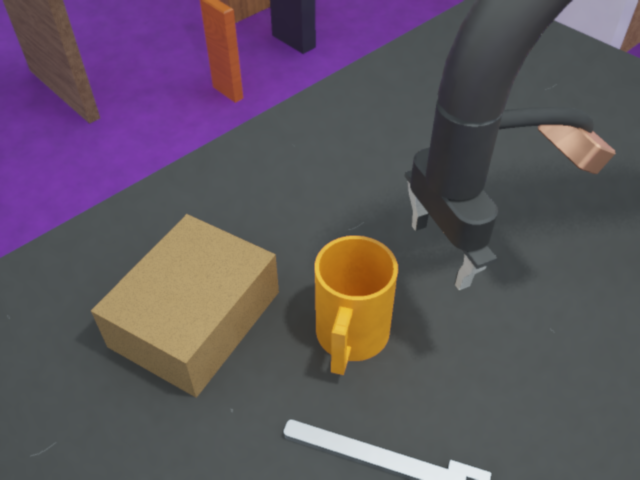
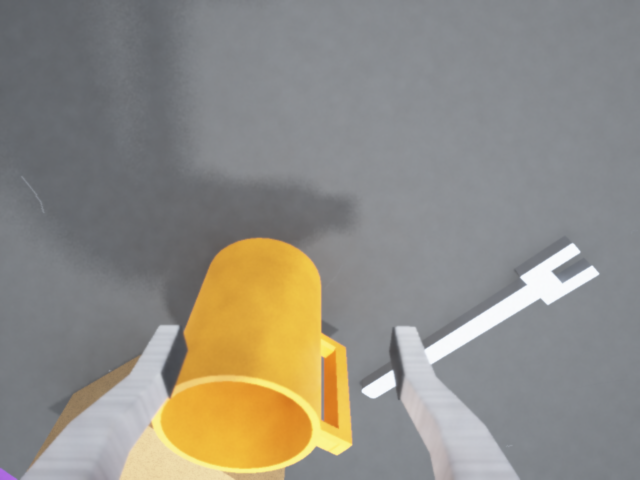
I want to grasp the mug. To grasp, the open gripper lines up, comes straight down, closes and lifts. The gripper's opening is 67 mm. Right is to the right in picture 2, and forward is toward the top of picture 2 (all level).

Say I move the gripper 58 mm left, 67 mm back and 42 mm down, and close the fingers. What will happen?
It's held firmly, and lifts cleanly.

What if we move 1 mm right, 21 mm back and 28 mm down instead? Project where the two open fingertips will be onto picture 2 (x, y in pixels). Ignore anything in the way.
(216, 323) and (377, 324)

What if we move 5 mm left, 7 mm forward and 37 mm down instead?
(195, 253) and (364, 254)
